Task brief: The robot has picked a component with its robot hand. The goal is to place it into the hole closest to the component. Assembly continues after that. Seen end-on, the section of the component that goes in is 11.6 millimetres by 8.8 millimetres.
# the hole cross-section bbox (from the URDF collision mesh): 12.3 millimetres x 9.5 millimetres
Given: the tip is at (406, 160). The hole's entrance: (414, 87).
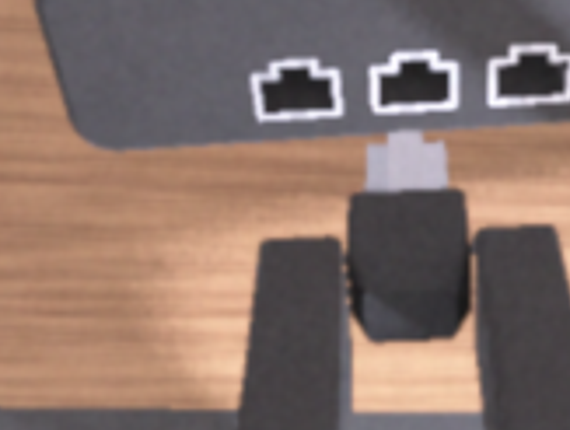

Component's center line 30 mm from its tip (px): (410, 296)
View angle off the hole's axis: 35.3°
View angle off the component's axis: 35.9°
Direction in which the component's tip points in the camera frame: [0.00, -0.64, 0.77]
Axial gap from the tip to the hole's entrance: 18.6 mm
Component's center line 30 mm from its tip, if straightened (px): (422, 304)
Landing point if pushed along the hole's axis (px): (398, 89)
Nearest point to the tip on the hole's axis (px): (423, 158)
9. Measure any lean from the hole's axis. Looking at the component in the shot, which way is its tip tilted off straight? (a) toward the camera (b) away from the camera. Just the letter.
b
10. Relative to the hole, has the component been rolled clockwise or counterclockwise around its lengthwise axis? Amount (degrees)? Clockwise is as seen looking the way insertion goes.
Counterclockwise, 0.8°
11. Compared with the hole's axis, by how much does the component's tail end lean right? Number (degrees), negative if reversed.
-2.7
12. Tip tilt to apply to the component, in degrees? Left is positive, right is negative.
+2.7°
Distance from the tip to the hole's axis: 2.6 mm
